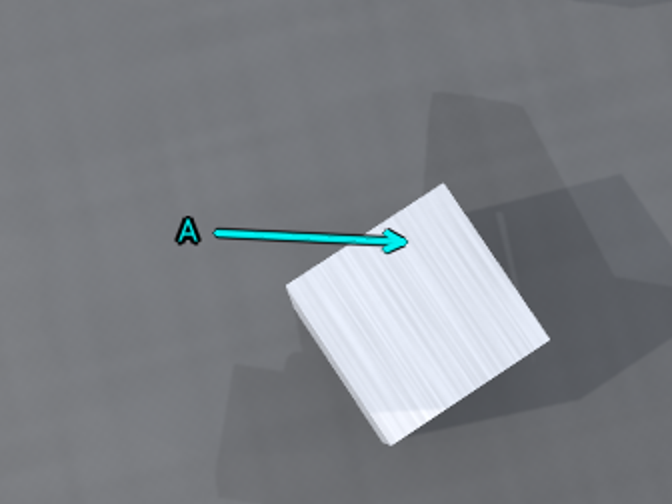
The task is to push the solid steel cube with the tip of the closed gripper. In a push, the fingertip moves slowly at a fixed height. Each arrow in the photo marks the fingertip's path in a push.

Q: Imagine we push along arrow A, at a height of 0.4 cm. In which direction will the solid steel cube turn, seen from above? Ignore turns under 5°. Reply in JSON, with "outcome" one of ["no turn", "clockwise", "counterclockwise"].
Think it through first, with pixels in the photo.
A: The push goes from (217, 233) to (402, 241).
In the photo, it goes mostly right.
The center of mass is at (410, 322). Projected to the push's height, it's at (406, 329).
The push's line passes above the center of mass.
Pushing right, above the center of mass, turns it clockwise.
Answer: {"outcome": "clockwise"}
